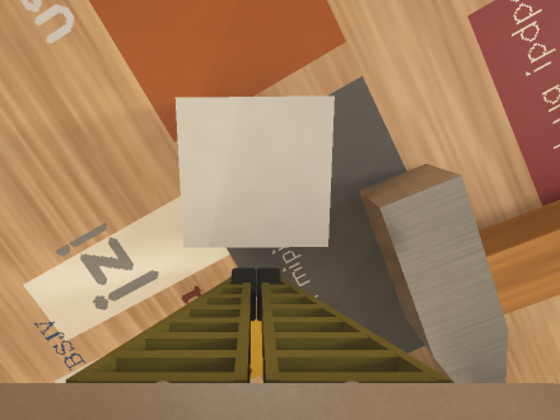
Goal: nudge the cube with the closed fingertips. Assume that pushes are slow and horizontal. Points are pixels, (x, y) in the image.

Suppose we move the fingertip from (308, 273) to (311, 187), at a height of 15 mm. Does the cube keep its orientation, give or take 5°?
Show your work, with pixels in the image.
In the image, it goes mostly up.
The center of mass is at (255, 165).
The push's line passes right of the center of mass.
Pushing up, right of the center of mass, turns it counterclockwise.
Answer: No
